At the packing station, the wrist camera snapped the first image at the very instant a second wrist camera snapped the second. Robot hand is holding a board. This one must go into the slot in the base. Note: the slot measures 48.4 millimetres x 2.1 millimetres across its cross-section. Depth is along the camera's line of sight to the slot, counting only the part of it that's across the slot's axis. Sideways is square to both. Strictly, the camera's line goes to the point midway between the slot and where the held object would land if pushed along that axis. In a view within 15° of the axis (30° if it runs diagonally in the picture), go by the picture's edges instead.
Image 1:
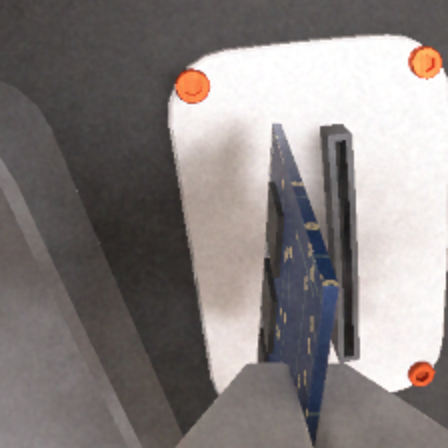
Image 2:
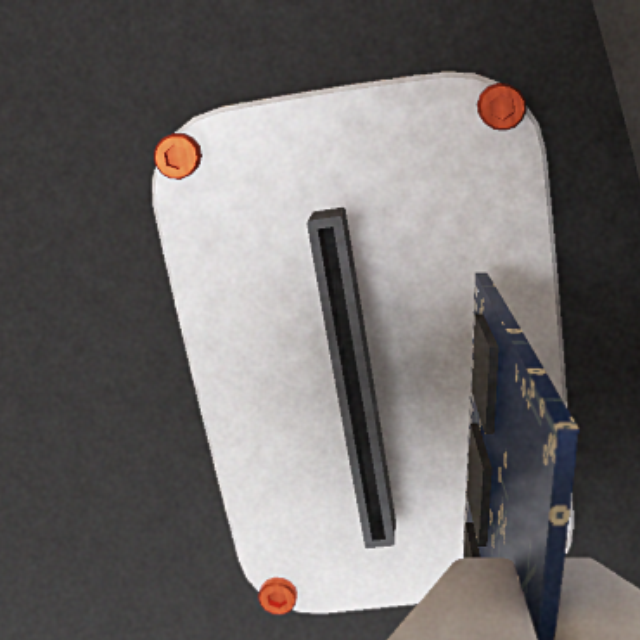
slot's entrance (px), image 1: [346, 257]
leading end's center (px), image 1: [268, 247]
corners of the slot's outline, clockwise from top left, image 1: [334, 141], [346, 140], [353, 356], [344, 357]
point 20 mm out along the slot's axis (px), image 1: [373, 307]
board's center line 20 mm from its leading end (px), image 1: [279, 305]
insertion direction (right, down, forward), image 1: [-0.03, -0.54, 0.84]
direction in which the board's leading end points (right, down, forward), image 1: [0.01, -0.58, 0.81]
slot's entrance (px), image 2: [353, 394]
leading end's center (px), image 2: [473, 443]
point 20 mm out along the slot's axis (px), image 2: [344, 455]
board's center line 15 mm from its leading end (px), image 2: [486, 489]
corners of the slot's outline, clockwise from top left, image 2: [317, 229], [333, 226], [385, 539], [372, 541]
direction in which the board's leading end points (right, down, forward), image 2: [-0.01, -0.47, 0.88]
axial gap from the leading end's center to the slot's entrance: 6 mm
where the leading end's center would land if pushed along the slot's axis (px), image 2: [471, 426]
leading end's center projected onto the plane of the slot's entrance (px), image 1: [264, 235]
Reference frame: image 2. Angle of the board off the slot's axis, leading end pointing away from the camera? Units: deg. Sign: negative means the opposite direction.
+2
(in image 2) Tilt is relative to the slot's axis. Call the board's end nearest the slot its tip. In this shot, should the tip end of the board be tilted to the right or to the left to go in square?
It should be tilted to the right.
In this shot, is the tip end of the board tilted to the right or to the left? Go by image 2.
It's tilted to the left.
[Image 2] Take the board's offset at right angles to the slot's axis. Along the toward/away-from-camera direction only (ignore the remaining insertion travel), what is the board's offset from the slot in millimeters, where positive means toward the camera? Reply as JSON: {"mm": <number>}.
{"mm": -5}
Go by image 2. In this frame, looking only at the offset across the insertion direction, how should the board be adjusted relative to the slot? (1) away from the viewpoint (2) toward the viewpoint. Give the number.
2
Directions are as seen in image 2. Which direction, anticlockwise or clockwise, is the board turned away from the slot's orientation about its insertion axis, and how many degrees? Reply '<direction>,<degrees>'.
clockwise,9
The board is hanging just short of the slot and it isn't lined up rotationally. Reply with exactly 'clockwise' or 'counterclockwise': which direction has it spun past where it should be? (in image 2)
clockwise
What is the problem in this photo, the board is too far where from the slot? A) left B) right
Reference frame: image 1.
A
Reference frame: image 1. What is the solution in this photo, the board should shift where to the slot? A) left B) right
B
